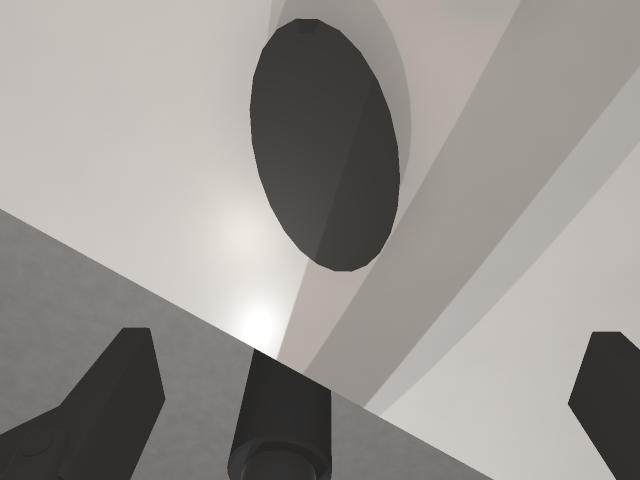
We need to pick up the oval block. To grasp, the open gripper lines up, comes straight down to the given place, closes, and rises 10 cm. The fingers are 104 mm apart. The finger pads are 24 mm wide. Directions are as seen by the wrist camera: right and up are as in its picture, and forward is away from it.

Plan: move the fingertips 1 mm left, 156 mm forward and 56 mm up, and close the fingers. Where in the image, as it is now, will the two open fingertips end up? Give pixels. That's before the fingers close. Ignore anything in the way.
[252, 199] and [423, 200]

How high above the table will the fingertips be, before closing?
15 mm

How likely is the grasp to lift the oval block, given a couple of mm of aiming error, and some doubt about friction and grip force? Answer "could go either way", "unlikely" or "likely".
likely
